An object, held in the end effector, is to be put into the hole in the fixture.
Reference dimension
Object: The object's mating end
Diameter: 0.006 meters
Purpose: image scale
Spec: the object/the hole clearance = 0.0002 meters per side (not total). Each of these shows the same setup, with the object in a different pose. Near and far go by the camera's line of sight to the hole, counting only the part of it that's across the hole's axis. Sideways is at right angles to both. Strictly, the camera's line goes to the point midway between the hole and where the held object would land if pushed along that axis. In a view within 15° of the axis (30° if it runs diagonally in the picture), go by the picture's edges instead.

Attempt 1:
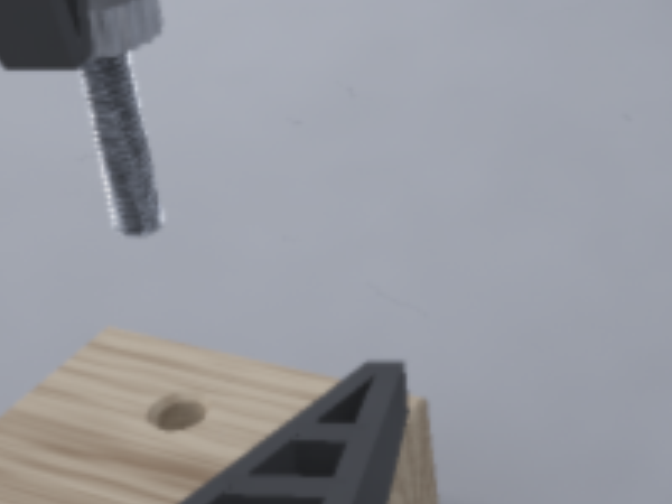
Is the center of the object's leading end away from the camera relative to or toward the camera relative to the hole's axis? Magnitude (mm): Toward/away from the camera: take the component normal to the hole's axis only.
0.0 mm
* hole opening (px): (179, 410)
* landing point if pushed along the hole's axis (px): (179, 410)
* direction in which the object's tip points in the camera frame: [0.01, 0.88, 0.47]

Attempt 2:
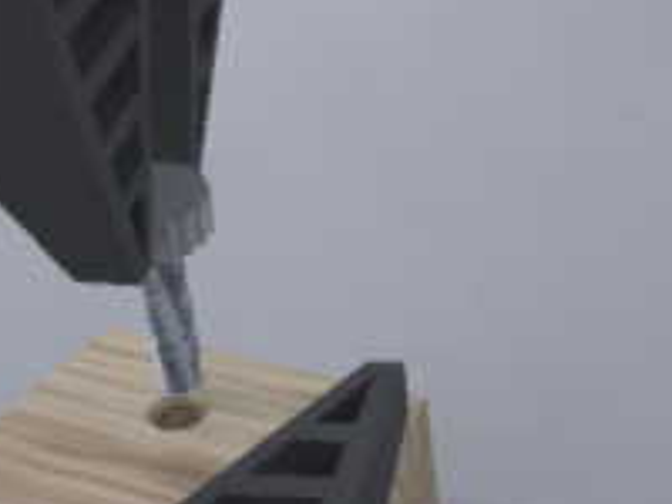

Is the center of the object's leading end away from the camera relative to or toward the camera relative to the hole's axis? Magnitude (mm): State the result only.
away, 2.0 mm
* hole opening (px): (179, 410)
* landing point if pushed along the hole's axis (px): (185, 400)
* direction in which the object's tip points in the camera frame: [-0.06, 0.83, 0.55]

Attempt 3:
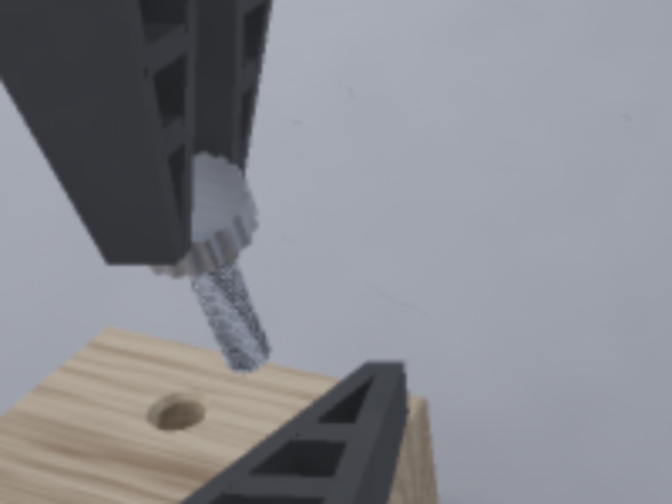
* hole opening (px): (179, 410)
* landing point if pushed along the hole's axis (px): (257, 409)
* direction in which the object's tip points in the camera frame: [0.02, 0.68, 0.73]

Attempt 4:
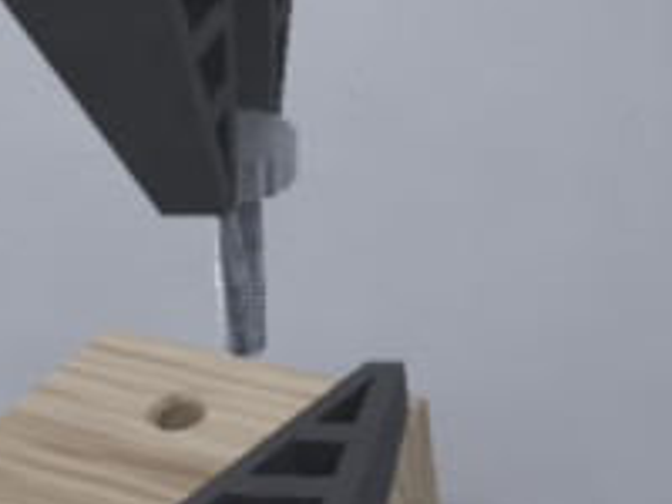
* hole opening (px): (179, 410)
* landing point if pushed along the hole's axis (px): (254, 404)
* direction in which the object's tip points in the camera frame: [-0.10, 0.88, 0.46]

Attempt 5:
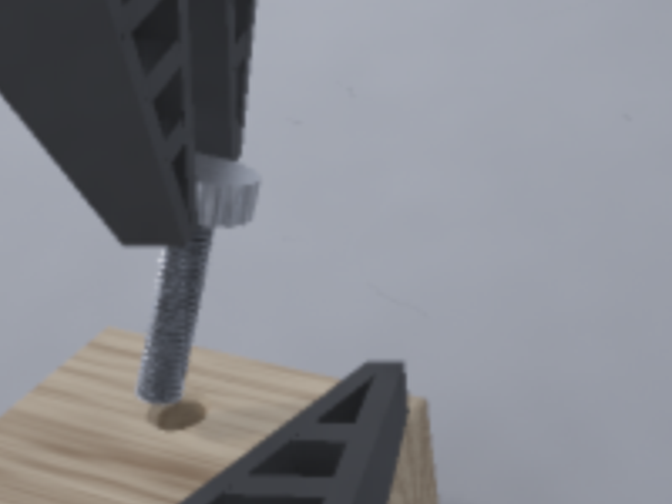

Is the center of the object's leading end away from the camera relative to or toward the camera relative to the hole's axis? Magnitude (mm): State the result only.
toward, 2.7 mm
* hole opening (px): (179, 410)
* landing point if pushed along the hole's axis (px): (165, 427)
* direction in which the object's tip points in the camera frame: [-0.24, 0.95, 0.18]
